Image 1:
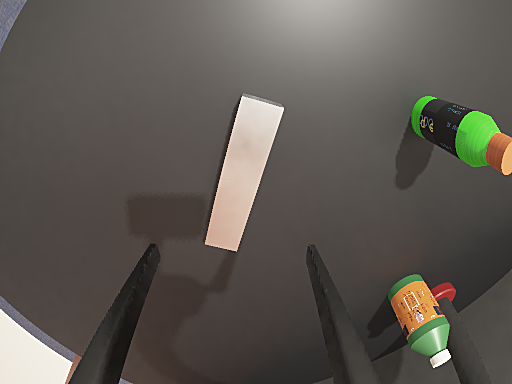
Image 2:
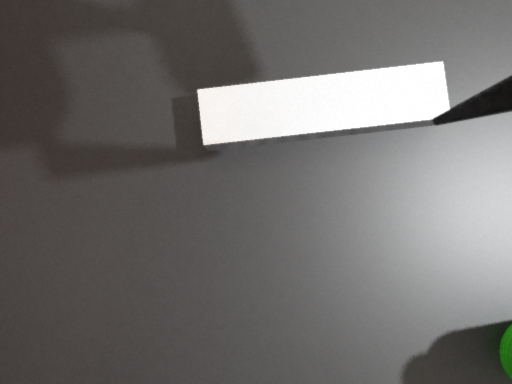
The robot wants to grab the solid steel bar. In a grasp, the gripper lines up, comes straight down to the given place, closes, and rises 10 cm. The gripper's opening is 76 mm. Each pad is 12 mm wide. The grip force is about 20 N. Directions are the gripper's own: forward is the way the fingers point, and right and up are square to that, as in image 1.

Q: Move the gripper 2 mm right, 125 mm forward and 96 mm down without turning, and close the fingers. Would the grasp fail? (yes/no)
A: yes

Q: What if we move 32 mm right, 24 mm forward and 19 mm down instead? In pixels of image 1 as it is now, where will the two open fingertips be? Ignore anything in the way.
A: (226, 249) and (344, 246)

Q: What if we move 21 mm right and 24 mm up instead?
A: (189, 213) and (354, 212)
